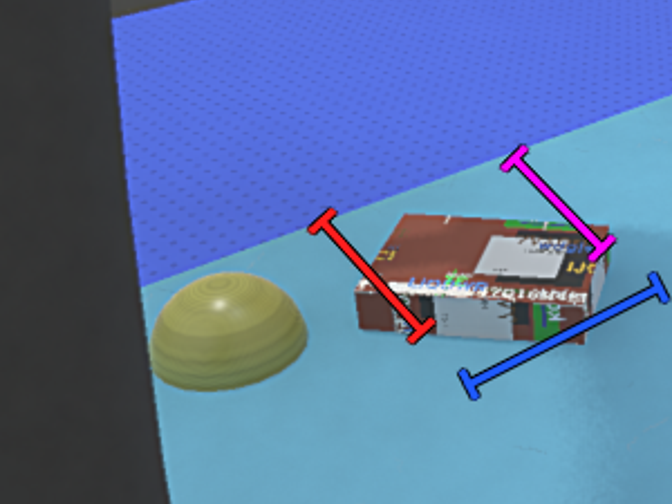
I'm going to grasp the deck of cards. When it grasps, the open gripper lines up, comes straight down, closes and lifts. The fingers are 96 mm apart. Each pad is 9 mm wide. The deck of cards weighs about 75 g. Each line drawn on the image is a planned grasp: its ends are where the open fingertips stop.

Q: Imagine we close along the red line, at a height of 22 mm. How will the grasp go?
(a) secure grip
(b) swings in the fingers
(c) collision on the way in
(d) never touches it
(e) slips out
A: d
